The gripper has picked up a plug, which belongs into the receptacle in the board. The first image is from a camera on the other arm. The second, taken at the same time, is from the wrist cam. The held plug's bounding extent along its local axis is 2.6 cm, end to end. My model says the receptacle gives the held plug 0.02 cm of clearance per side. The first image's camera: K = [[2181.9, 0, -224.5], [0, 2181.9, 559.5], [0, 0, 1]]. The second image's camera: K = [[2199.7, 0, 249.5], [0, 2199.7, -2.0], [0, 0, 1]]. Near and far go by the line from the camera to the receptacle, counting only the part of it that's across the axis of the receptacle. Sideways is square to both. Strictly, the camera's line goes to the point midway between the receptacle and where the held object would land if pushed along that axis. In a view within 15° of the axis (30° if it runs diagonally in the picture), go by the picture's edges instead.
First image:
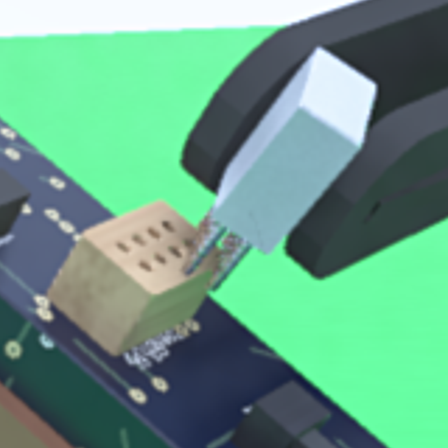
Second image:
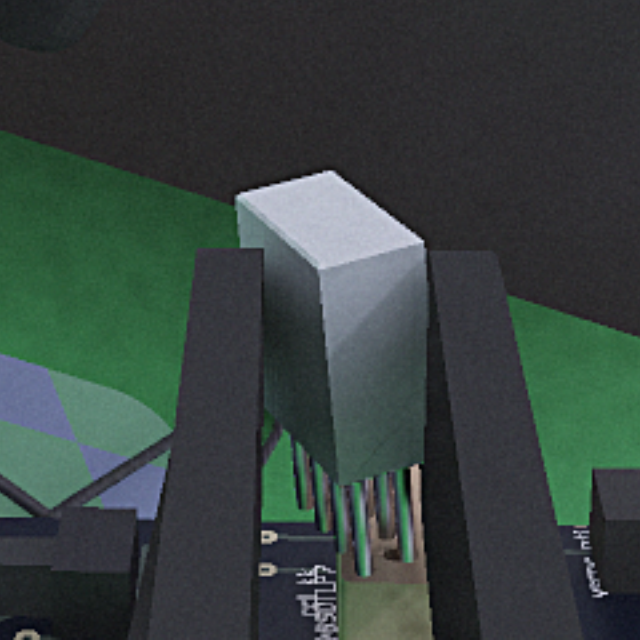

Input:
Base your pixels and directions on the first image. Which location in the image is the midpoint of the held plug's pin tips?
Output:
(206, 258)
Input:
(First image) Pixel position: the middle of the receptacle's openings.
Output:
(158, 245)
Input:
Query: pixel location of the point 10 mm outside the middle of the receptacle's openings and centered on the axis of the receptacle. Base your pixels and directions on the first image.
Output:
(200, 179)
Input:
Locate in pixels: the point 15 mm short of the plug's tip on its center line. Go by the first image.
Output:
(281, 166)
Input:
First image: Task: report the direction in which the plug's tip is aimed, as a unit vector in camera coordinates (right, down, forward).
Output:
[-0.44, 0.60, 0.67]
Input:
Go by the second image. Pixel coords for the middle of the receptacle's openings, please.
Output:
(415, 515)
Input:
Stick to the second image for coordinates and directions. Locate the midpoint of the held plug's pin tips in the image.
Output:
(355, 531)
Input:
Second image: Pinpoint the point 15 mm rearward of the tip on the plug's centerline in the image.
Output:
(338, 351)
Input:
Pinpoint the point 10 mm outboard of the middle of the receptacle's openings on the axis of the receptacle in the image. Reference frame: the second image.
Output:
(418, 398)
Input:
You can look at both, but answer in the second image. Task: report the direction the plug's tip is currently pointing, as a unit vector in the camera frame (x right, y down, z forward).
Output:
[0.10, 0.95, 0.31]
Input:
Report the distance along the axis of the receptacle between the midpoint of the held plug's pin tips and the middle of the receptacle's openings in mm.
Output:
0.8 mm
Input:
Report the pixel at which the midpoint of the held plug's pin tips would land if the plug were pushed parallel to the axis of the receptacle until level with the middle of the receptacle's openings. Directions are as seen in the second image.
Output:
(355, 540)
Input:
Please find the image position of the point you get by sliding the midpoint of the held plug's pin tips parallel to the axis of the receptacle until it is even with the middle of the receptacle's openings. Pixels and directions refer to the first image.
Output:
(202, 263)
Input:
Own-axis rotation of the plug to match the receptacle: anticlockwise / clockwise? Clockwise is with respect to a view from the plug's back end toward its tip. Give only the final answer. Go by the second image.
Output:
clockwise
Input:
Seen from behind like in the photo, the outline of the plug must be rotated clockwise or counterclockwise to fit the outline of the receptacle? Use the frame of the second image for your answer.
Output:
clockwise
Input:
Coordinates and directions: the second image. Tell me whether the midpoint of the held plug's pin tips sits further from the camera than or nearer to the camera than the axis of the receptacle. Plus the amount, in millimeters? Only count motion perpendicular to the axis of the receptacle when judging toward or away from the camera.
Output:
nearer, 3.9 mm
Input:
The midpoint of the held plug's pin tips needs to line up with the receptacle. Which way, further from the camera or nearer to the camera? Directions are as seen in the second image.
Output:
further
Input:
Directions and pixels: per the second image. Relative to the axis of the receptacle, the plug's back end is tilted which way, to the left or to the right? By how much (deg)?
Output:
left, 6 degrees
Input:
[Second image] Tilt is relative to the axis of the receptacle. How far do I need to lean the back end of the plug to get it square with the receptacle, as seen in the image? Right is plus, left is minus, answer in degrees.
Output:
6°
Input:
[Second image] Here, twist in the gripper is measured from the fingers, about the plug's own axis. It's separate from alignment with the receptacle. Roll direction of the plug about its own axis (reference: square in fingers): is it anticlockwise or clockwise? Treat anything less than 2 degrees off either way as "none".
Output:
anticlockwise
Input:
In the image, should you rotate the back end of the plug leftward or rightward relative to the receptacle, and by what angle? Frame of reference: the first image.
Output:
Leftward, 6°
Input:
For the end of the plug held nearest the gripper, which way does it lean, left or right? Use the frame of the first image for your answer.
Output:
right
